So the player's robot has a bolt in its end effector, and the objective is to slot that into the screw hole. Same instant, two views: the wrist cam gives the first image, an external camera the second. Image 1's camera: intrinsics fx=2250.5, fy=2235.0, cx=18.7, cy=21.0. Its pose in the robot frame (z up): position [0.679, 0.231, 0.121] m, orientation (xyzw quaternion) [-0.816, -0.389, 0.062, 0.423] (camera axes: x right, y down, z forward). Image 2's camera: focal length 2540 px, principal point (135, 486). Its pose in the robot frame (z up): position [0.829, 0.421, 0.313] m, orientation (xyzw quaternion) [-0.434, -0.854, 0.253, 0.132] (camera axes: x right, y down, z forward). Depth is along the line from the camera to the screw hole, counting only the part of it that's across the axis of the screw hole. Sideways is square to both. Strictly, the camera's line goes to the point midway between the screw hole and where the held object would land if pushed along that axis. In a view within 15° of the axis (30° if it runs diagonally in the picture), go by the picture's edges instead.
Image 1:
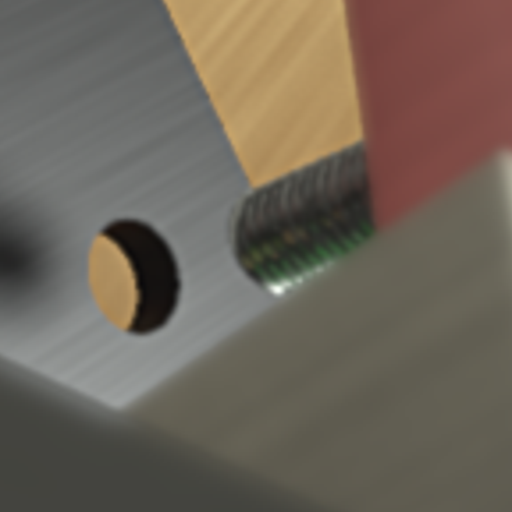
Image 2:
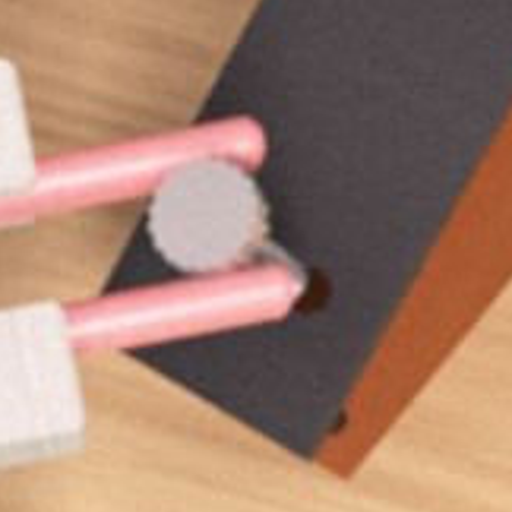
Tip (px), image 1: (271, 240)
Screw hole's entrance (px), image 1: (135, 276)
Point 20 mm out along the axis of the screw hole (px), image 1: (384, 208)
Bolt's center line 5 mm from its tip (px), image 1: (328, 216)
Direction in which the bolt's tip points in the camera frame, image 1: [-0.50, 0.32, 0.81]
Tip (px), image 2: (284, 280)
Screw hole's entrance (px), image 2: (308, 290)
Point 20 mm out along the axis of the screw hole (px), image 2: (266, 271)
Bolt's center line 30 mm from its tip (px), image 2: (215, 223)
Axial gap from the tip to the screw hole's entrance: 11.5 mm
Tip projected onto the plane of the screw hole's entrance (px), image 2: (308, 290)
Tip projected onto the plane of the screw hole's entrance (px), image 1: (136, 276)
